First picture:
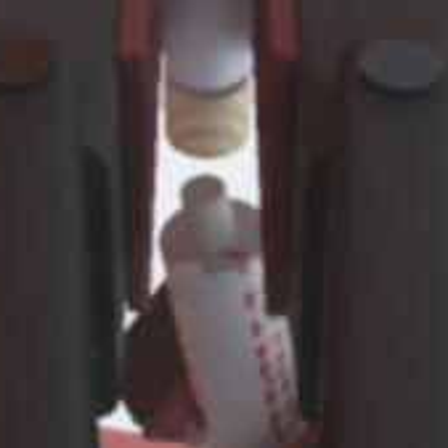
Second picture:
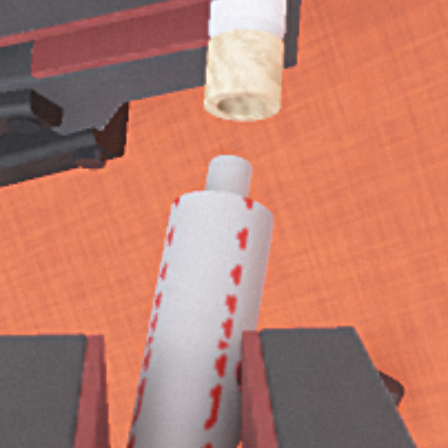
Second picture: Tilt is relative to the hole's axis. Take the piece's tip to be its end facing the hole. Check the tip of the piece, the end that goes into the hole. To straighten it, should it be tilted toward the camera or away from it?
Toward the camera
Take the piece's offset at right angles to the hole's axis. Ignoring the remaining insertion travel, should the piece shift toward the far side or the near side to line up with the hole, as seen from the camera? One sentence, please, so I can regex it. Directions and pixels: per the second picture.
It should shift toward the near side.
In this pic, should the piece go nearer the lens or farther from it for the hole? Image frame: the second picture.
Nearer
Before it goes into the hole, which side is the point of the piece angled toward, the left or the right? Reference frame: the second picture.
It's angled toward the right.
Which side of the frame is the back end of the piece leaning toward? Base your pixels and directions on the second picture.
Left
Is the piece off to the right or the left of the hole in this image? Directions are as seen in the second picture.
The left
